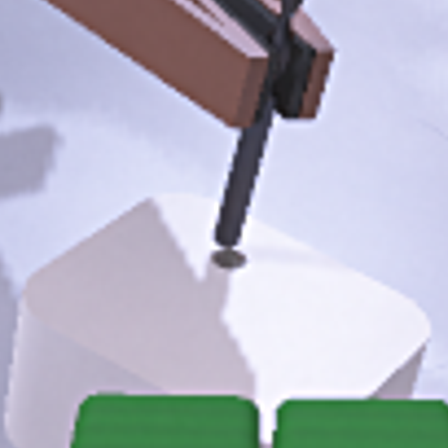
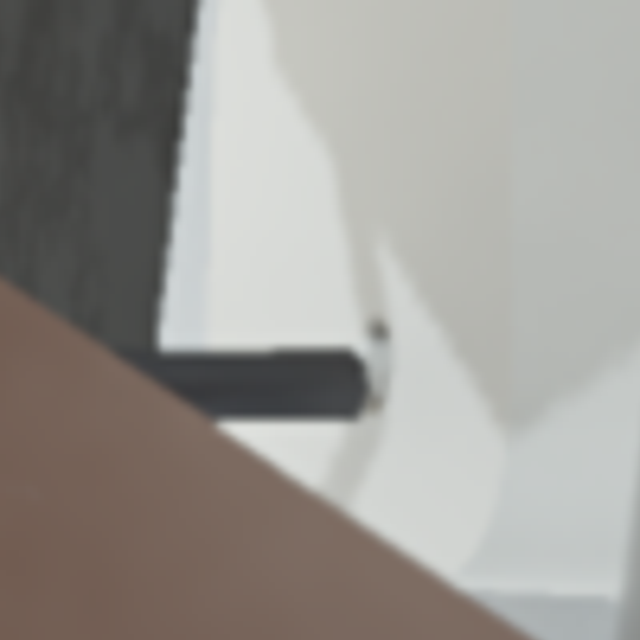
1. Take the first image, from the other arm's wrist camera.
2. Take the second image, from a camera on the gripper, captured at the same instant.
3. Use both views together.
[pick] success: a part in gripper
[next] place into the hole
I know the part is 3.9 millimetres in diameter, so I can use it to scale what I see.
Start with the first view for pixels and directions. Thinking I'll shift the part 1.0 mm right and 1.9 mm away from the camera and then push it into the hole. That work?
Not yet. That move goes the wrong way. Swing the part's back end 3 degrees left and 2 degrees toward the camera, pivoting on its leading end. Shift the part 1.0 mm right and 1.9 mm toward the camera. Then slide it straight in.
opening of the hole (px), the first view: (228, 258)
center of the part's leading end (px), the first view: (225, 242)
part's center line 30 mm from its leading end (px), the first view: (275, 54)
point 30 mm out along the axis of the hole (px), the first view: (267, 73)
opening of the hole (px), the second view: (374, 365)
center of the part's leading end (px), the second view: (359, 384)
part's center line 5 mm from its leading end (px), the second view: (261, 385)
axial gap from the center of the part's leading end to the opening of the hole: 1.4 mm
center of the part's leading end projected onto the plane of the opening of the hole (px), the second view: (386, 386)
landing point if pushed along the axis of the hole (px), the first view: (223, 250)

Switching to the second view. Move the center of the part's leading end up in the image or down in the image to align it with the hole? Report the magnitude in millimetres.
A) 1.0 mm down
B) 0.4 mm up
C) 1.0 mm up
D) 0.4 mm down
C

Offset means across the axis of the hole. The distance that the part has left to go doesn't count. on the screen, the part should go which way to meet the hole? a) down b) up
b
